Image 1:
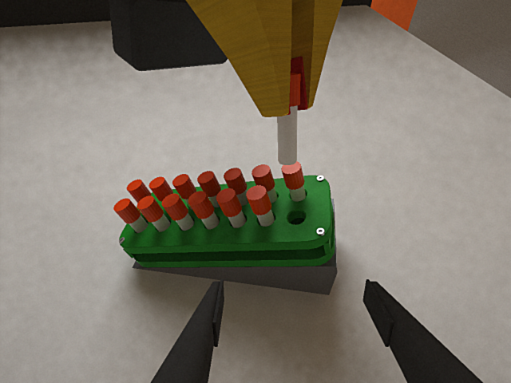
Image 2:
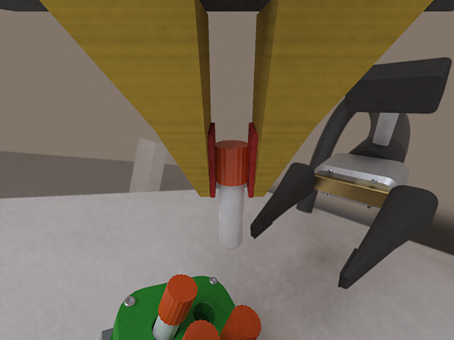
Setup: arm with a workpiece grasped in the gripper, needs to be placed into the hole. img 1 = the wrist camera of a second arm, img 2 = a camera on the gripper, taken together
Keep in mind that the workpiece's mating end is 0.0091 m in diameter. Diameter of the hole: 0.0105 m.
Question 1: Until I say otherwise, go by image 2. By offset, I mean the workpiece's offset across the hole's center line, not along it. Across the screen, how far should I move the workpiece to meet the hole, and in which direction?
3.1 mm to the right
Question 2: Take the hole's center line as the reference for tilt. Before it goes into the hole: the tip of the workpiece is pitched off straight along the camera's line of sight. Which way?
Away from the lens
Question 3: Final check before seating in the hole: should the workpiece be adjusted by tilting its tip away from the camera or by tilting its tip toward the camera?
It should be adjusted by tilting its tip 9.3° toward the camera.
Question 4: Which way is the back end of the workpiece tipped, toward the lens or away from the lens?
Toward the lens
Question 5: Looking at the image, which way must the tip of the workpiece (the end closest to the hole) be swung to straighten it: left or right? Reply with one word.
left
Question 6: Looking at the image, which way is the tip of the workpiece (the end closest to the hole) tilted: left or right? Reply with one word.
right
